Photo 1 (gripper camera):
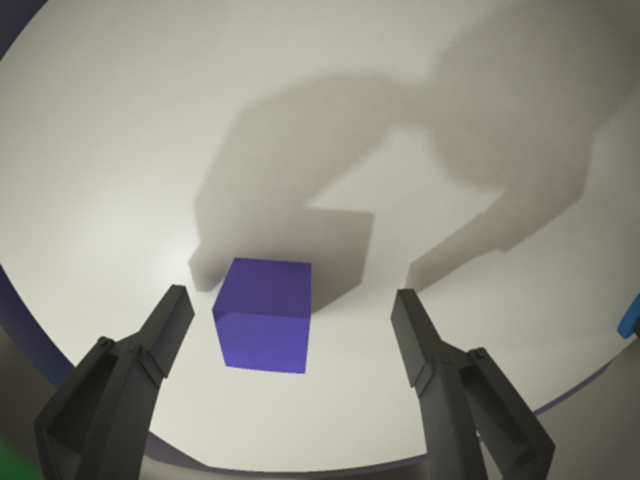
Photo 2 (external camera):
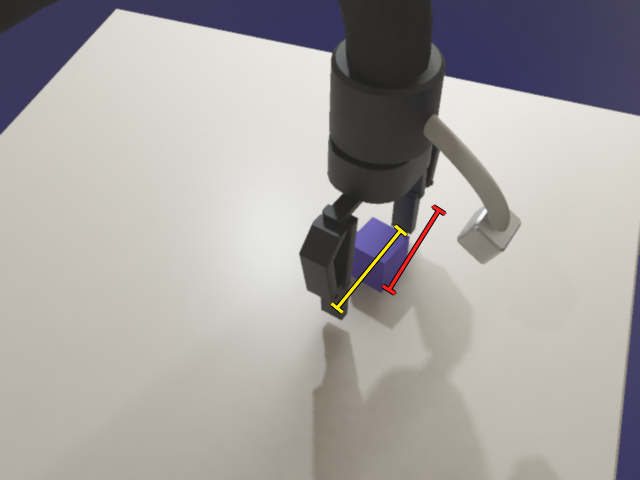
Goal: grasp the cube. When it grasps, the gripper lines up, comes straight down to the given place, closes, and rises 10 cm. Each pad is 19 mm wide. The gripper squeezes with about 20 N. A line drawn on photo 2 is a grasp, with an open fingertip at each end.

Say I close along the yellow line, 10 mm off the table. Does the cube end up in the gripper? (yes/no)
yes
